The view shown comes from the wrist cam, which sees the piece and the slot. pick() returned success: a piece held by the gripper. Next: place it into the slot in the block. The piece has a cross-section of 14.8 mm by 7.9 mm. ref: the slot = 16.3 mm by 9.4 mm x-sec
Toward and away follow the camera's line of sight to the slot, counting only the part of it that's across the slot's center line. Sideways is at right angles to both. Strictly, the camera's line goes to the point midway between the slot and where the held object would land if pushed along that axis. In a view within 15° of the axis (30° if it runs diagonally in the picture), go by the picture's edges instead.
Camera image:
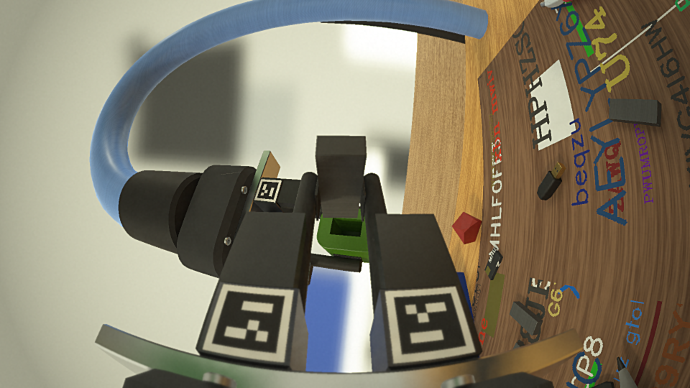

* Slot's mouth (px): (346, 227)
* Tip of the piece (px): (340, 209)
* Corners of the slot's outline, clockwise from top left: (332, 217), (362, 219), (360, 236), (329, 234)
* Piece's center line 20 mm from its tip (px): (340, 186)
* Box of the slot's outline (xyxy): [329, 217, 362, 236]
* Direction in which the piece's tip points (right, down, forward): [-0.02, 0.48, 0.88]
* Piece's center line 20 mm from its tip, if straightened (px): (327, 187)
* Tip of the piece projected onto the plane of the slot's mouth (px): (350, 227)

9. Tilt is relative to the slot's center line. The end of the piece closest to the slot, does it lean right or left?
It leans left.

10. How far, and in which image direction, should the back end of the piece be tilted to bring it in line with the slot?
12.7° to the left

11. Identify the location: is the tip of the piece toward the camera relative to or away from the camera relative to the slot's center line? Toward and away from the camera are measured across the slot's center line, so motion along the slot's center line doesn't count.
Toward

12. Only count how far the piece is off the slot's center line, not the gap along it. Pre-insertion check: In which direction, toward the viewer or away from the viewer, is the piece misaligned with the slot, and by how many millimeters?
Toward the viewer, 1 mm

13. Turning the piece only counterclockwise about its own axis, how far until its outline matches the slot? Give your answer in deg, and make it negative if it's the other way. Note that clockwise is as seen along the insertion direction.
-9.6

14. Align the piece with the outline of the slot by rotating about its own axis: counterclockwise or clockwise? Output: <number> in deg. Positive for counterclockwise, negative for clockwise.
-9.6
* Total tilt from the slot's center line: 14.4°
